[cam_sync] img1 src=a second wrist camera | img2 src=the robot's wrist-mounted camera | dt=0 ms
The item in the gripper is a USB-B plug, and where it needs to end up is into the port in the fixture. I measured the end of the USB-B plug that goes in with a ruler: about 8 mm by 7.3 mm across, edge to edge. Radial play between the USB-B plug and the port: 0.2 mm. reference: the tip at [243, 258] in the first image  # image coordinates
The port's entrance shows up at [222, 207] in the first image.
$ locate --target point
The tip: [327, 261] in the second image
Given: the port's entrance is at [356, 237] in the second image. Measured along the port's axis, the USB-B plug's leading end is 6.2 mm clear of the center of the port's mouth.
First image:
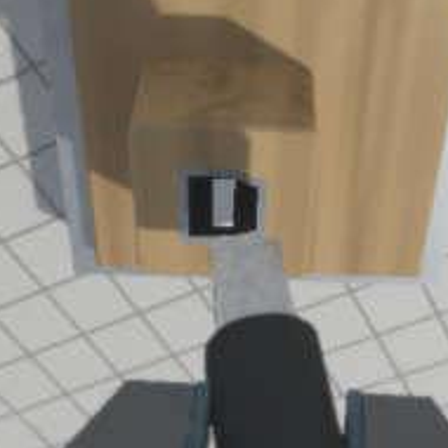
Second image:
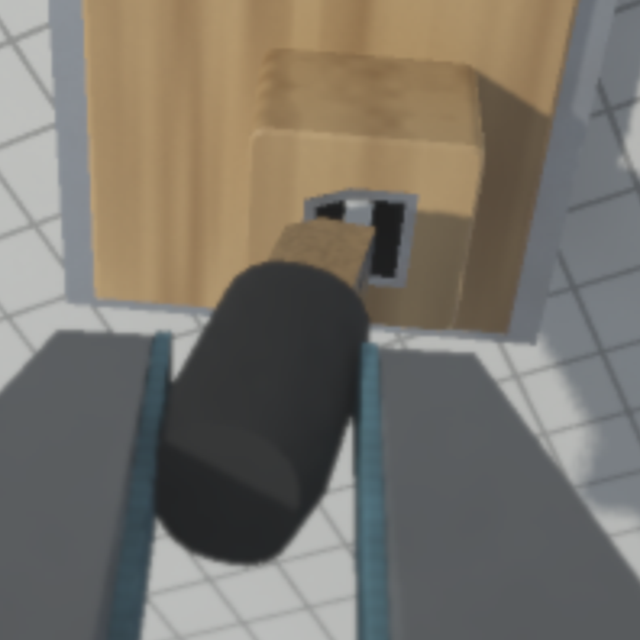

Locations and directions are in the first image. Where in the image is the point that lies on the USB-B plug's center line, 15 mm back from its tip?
[264, 375]
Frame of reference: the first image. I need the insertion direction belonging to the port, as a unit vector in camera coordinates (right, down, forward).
[-0.01, -0.65, 0.76]
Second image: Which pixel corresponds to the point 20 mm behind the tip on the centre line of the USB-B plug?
[269, 394]
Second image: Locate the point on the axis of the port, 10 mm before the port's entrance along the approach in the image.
[354, 312]
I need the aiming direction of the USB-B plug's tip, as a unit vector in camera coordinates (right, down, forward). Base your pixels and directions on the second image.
[0.23, -0.41, 0.88]
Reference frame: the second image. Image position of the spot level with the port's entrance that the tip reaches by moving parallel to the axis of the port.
[330, 216]
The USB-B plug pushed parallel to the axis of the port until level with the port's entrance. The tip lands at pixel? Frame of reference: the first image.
[244, 222]
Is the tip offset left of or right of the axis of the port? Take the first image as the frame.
Right
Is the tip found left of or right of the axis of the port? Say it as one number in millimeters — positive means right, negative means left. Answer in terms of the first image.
2.6
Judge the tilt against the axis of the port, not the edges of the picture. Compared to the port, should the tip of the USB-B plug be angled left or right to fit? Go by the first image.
Right.
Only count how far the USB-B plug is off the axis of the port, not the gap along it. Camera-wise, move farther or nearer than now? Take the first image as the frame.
Nearer
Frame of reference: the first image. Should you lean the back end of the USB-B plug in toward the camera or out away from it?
toward
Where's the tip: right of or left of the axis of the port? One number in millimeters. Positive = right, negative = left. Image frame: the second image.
-2.4
